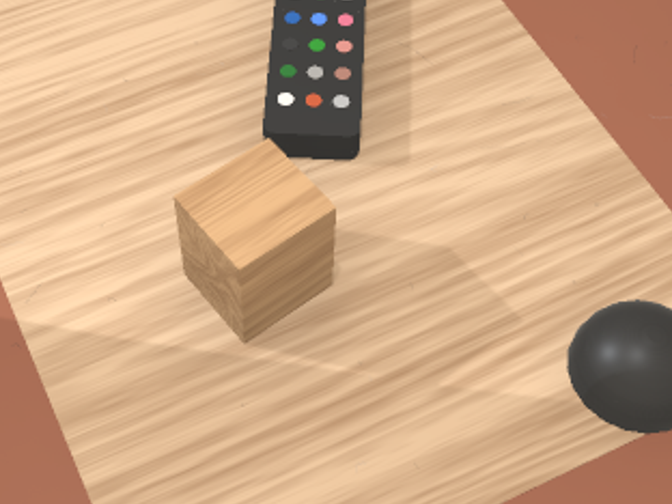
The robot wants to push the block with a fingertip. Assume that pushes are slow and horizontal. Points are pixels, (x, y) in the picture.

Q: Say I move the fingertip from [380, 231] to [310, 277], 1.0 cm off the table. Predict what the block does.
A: It slides, and turns clockwise by about 10° (seen from above).
